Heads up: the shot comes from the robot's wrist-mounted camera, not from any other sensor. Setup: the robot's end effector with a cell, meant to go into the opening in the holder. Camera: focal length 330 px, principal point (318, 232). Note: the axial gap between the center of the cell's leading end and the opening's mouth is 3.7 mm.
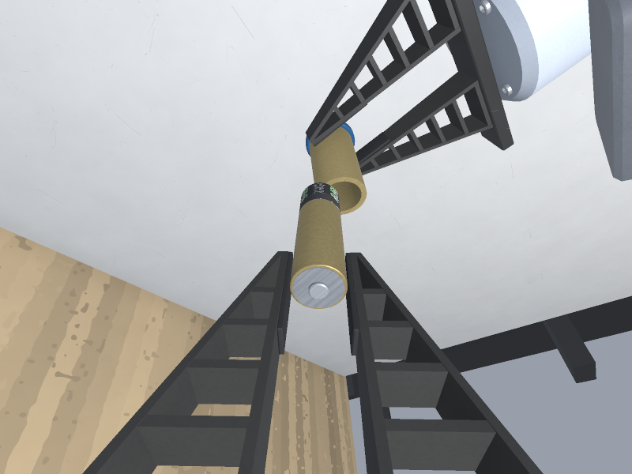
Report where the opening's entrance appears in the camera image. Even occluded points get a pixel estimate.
(341, 197)

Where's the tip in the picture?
(320, 199)

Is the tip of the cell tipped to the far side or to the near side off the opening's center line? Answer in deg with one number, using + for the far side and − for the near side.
+18

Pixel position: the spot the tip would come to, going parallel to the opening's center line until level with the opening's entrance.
(319, 193)

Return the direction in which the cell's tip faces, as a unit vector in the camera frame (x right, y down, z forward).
[0.01, -0.52, 0.85]

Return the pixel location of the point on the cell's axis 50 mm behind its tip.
(318, 288)

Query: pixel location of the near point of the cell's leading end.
(316, 182)

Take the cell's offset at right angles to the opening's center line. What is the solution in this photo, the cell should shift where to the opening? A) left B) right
B

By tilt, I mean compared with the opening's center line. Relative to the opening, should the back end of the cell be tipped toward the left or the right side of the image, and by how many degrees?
Toward the right side, 3 degrees

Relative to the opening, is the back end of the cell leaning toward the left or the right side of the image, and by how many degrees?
Toward the left side, 3 degrees

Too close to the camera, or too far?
Too close.

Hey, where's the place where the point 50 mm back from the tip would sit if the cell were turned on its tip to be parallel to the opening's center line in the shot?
(338, 323)
